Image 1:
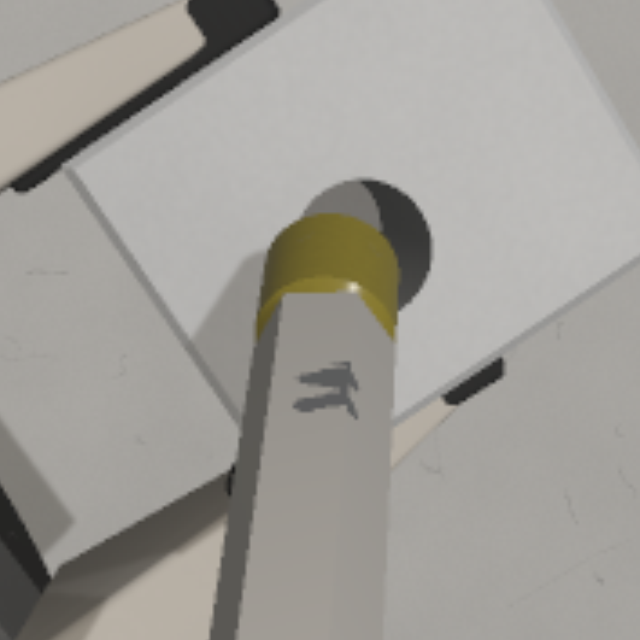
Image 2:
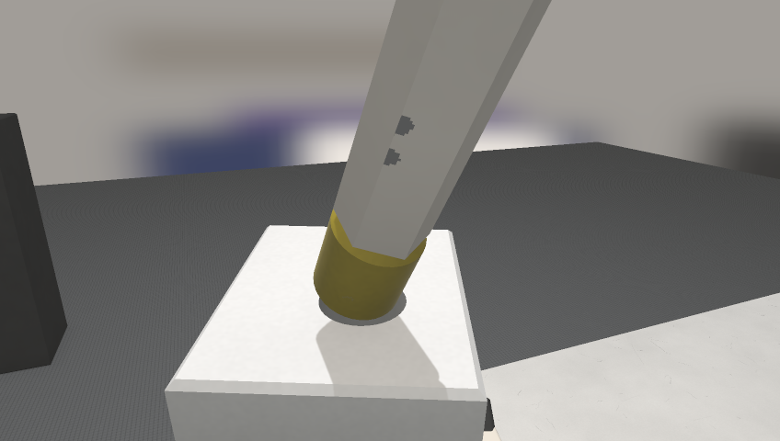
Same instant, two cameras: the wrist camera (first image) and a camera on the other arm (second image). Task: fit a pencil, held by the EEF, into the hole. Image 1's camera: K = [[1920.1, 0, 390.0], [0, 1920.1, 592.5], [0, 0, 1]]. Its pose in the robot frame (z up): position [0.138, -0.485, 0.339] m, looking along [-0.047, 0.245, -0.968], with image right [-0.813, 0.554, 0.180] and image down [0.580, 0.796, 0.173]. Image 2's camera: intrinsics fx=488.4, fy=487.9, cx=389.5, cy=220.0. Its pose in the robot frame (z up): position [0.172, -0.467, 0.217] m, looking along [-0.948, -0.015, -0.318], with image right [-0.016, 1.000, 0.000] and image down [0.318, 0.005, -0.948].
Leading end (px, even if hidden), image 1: (332, 267)
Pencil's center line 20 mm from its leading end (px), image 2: (408, 157)

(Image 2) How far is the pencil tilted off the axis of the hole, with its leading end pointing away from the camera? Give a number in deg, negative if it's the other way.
22

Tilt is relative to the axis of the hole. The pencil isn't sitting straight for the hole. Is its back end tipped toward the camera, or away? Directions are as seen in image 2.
Toward
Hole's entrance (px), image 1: (362, 250)
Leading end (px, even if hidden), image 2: (355, 286)

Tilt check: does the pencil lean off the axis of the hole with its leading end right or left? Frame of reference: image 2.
Left
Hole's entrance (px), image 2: (362, 299)
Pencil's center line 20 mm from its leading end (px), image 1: (317, 412)
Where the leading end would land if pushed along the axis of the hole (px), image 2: (355, 312)
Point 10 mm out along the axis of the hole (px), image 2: (362, 227)
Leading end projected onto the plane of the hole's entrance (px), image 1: (328, 264)

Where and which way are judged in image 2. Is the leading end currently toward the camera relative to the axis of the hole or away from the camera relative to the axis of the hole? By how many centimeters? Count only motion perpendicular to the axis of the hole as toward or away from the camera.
0.28 cm toward

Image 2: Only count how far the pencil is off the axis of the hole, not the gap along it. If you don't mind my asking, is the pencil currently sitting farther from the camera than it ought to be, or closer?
closer
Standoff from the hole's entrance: 0.36 cm
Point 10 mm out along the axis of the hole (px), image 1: (376, 259)
